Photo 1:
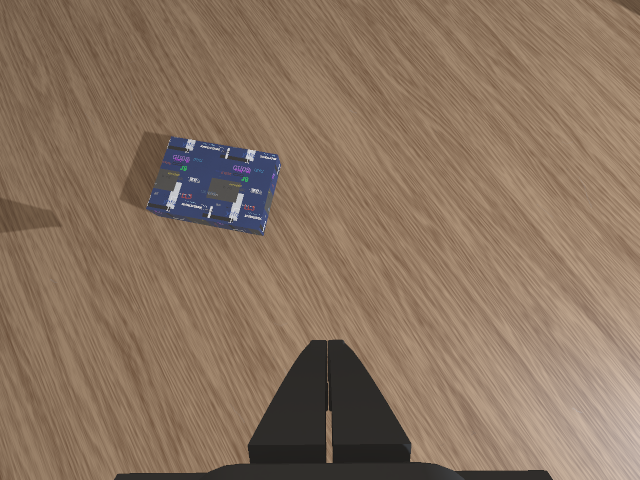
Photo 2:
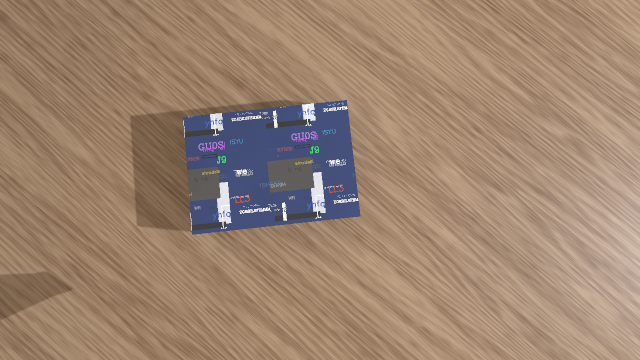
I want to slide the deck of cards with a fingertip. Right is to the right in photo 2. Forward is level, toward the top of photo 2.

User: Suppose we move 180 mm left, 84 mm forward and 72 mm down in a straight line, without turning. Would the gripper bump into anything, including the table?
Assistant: No
